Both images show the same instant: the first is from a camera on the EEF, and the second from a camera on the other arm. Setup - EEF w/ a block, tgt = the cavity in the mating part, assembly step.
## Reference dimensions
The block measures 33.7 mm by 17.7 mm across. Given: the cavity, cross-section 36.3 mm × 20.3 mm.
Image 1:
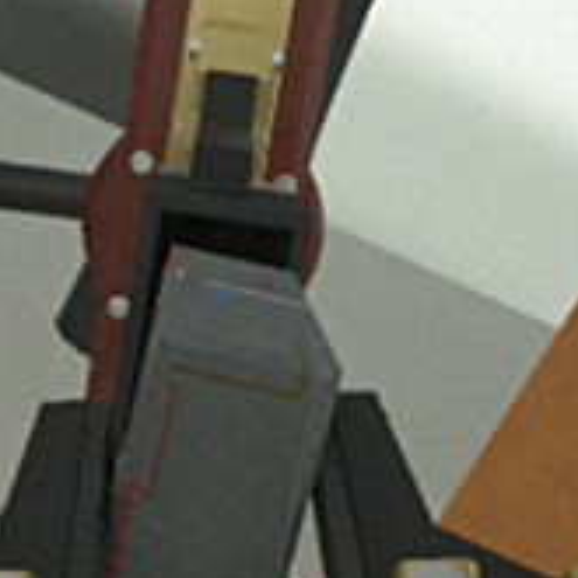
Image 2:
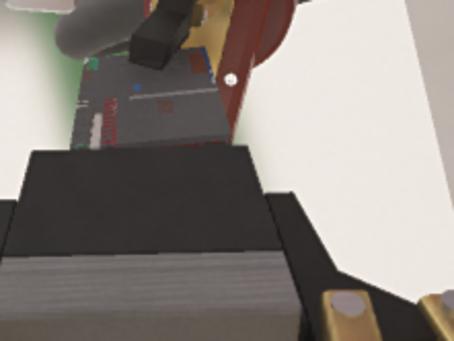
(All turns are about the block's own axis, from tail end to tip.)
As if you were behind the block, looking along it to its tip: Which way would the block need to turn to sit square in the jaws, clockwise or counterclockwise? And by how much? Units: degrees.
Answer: 16 degrees counterclockwise
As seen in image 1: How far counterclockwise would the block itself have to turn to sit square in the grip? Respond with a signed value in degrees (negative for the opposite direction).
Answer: 16
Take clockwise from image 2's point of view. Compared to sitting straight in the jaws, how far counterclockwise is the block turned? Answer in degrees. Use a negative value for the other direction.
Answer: 16
